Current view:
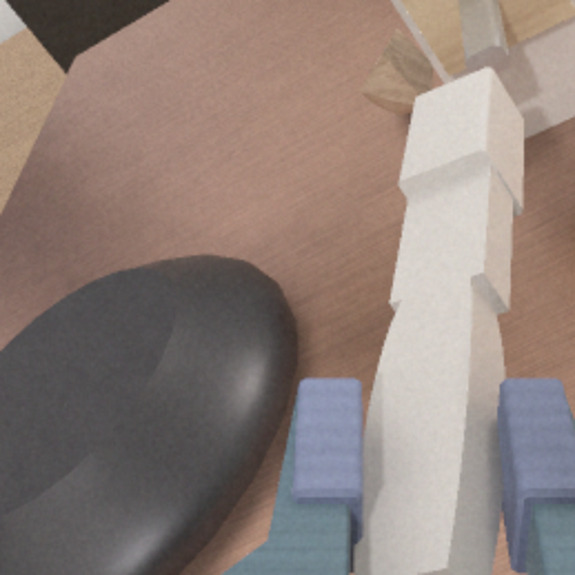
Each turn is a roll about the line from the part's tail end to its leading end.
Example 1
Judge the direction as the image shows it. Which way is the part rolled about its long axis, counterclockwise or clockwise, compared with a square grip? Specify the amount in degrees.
31.3 degrees counterclockwise
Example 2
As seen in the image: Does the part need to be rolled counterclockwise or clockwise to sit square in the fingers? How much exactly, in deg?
31.3 degrees clockwise
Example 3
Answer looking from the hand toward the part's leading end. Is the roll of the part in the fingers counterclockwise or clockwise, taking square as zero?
counterclockwise
